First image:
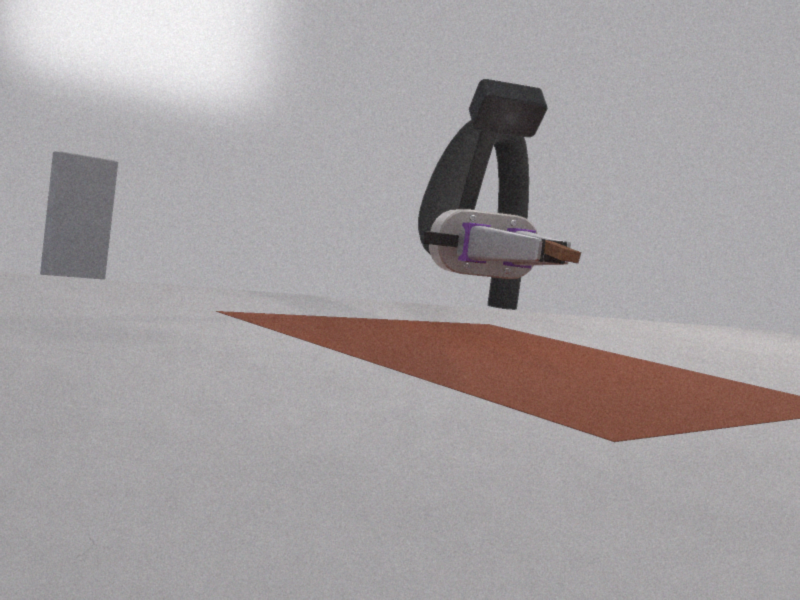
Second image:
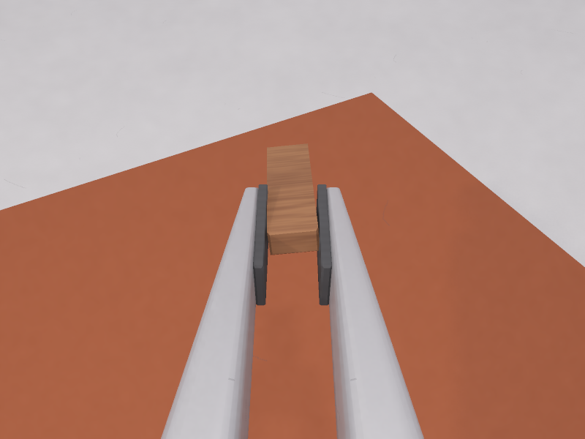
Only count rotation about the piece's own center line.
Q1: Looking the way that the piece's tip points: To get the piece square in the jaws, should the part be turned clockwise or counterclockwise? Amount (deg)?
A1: 5° clockwise
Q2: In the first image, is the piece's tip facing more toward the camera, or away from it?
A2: Toward
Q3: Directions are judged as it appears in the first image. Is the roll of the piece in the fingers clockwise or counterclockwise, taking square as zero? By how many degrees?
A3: 5° clockwise
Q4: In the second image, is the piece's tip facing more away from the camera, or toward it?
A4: Away
